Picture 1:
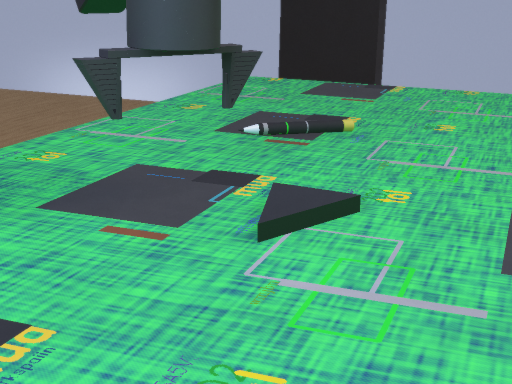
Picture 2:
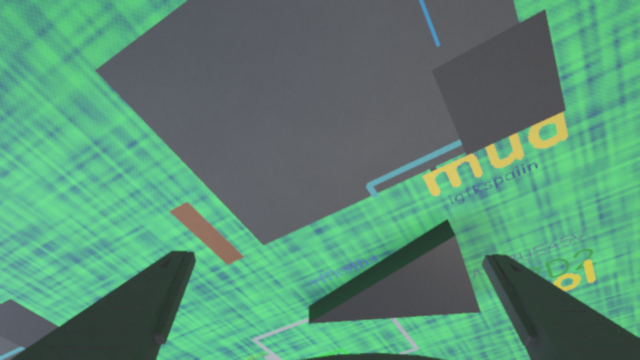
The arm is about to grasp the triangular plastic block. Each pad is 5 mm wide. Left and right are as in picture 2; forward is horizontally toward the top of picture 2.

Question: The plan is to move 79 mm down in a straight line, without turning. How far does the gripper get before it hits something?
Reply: About 70 mm
